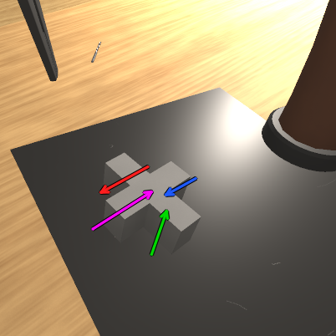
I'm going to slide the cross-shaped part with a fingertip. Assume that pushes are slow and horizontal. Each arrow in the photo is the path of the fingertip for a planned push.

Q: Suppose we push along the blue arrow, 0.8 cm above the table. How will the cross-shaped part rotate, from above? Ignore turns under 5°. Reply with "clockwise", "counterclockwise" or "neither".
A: neither
